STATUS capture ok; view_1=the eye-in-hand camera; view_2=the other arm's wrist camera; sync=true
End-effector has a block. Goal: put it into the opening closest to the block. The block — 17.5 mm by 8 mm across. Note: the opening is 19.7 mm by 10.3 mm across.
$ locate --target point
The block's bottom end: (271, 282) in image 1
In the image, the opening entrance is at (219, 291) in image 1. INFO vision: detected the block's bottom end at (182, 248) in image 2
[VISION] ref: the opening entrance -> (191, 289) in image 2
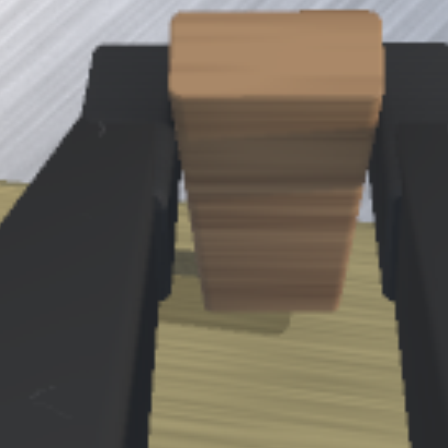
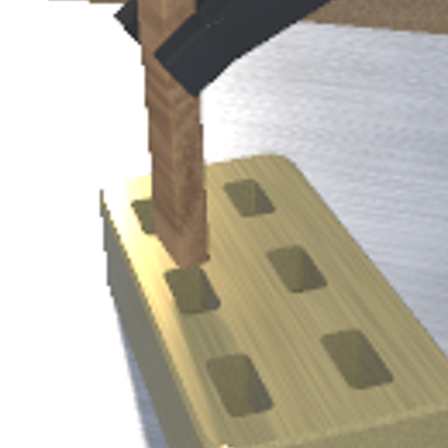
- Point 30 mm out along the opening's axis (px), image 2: (185, 183)
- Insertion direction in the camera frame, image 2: [0.07, 0.90, 0.43]
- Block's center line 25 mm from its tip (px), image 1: (272, 225)
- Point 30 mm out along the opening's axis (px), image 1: (212, 226)
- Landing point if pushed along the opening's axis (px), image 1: (271, 296)
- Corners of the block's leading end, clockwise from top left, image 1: (204, 252), (338, 252), (339, 312), (203, 312)

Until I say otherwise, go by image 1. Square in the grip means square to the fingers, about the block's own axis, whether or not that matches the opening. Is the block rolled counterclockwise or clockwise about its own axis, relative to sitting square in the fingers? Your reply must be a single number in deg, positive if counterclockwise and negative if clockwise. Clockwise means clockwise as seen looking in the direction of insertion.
0.0

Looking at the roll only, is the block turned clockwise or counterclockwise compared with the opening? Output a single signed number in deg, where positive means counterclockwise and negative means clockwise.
7.0

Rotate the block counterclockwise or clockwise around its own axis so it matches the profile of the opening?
Clockwise
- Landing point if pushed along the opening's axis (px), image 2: (183, 274)
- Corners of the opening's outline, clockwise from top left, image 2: (161, 271), (200, 263), (223, 308), (182, 316)
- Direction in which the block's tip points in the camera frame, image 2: [0.07, 0.90, 0.43]
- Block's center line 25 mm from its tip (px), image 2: (176, 160)

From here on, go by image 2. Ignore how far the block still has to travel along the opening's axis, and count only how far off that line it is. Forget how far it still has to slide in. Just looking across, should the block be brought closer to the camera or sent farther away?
closer

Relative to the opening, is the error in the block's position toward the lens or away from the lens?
Away from the lens
